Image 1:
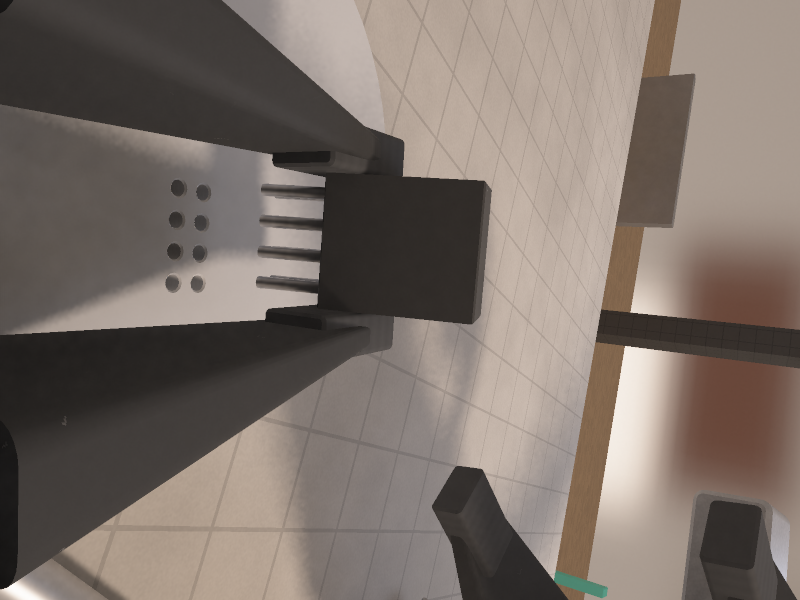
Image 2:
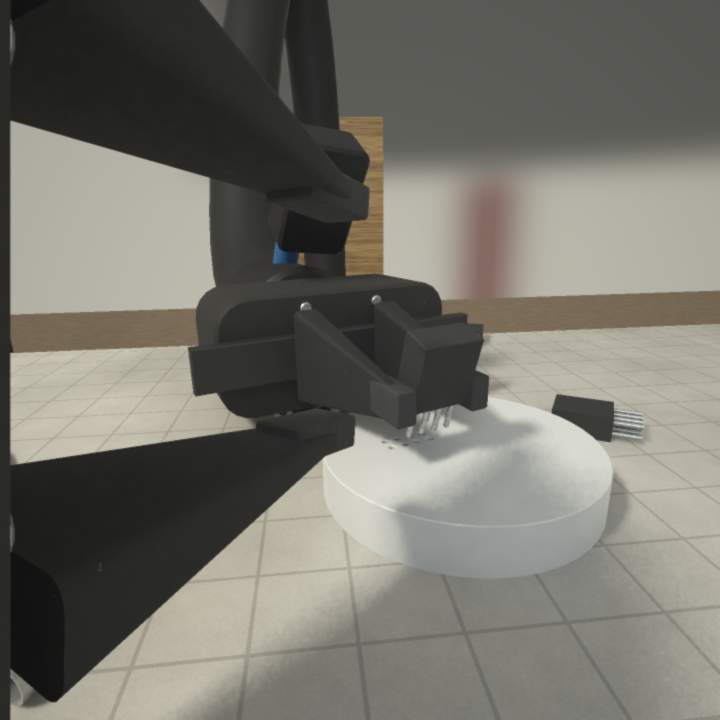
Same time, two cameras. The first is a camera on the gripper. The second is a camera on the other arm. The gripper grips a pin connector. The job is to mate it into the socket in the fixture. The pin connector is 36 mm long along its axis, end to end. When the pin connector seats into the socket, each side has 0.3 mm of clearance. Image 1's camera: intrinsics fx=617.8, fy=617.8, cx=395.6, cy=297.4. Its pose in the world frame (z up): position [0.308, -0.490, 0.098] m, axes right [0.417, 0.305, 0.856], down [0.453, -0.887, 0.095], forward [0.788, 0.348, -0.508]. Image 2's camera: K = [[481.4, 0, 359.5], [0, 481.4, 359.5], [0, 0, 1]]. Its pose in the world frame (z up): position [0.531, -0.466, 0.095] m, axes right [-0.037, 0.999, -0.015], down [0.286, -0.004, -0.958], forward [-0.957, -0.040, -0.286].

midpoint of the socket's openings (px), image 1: [188, 236]
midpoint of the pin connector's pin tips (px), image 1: [267, 236]
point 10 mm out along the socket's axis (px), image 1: [232, 239]
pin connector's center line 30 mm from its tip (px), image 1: [442, 250]
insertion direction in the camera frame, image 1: [-0.86, -0.10, 0.51]
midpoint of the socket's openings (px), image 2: [407, 440]
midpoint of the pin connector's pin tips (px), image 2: [423, 425]
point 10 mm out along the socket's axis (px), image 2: [407, 414]
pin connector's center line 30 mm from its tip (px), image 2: [441, 352]
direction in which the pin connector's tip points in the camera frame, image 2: [-0.11, 0.83, 0.54]
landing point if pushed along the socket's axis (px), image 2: [423, 449]
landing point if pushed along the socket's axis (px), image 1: [229, 234]
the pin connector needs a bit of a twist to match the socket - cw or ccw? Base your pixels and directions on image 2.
cw
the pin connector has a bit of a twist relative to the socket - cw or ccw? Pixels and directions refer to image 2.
ccw
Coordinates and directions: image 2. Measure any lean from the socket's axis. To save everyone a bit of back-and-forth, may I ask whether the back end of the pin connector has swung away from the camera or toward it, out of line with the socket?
Toward
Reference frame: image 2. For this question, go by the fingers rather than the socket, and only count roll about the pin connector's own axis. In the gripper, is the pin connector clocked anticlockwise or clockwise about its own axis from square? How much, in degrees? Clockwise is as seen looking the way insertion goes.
anticlockwise, 0.1°
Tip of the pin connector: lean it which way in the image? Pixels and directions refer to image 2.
Right
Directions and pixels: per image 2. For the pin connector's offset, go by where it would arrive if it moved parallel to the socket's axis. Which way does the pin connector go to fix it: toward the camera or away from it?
Away from the camera, 6.9 mm.
